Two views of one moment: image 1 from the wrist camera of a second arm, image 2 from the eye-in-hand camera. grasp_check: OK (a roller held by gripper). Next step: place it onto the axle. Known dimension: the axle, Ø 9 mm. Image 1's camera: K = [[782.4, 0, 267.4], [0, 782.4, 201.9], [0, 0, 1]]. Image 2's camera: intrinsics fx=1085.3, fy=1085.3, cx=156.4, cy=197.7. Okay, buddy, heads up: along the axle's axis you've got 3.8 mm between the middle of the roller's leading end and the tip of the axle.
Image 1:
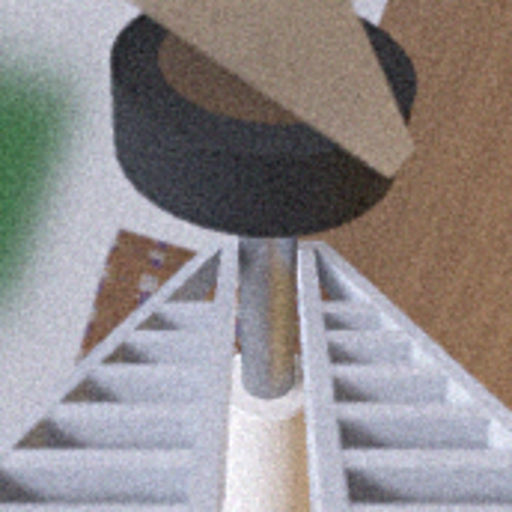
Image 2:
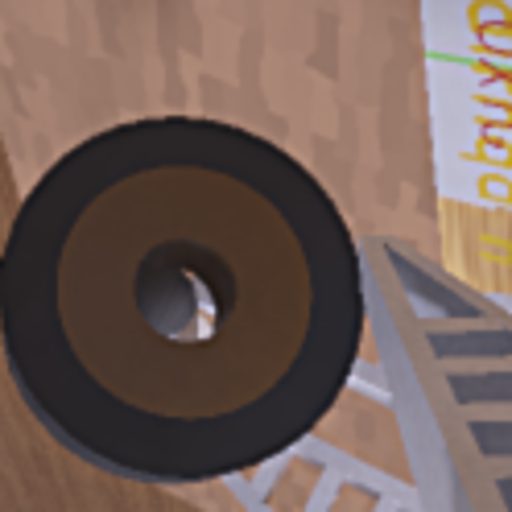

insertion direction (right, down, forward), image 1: [0.00, 0.84, 0.55]
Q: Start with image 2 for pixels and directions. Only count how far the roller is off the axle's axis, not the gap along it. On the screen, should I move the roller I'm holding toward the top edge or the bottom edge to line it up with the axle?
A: top
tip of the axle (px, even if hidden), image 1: (267, 160)
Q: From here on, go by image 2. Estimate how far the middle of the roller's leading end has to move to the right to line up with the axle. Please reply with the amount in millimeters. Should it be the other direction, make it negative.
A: -1.1
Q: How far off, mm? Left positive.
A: -1.1 mm
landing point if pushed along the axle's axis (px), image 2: (168, 319)
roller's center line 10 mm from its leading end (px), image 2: (181, 294)
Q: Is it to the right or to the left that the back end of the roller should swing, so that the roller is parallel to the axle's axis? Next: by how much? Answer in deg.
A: left, 9.8 deg
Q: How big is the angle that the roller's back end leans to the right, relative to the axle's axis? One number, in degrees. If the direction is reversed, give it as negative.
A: 9.8
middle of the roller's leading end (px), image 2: (167, 313)
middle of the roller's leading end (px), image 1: (256, 144)
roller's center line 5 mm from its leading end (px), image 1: (260, 113)
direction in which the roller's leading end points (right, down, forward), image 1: [-0.09, 0.75, 0.66]
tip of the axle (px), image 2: (159, 299)
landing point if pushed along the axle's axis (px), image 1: (257, 168)
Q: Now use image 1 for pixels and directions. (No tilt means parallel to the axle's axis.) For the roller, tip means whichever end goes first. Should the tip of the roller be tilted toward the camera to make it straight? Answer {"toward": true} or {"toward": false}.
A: {"toward": true}
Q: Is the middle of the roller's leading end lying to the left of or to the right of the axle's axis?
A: left
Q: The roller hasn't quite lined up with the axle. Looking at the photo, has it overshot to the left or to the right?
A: It has overshot to the left.
